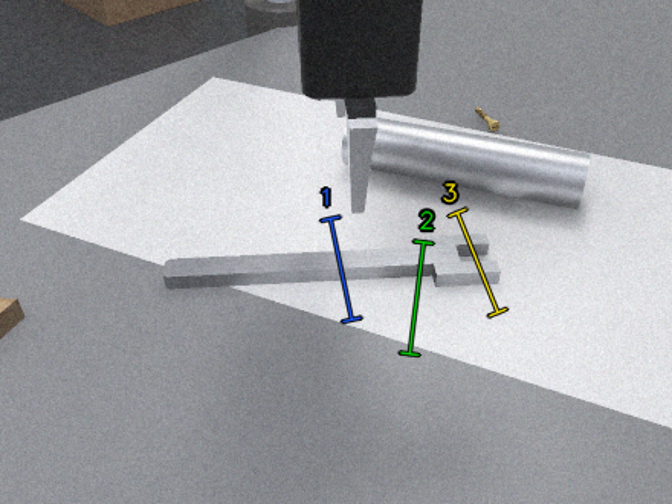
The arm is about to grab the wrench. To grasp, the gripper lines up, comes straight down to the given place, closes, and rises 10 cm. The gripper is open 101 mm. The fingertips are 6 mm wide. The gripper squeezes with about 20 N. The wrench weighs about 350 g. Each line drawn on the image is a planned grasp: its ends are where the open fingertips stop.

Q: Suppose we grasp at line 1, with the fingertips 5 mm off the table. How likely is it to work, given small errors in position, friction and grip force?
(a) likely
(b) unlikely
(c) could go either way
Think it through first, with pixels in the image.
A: Open fingertips: [330, 218] and [351, 319]
Way in: clear.
The fingers overlap it by 5 mm from their tips.
Width at the pads: 17 mm
Once gripped, the pads press on it head-on.
Weight: about 350 g
Center of mass: [345, 265], 3 mm horizontally from the middle of where it's gripped
The pads can hold that.
Answer: a
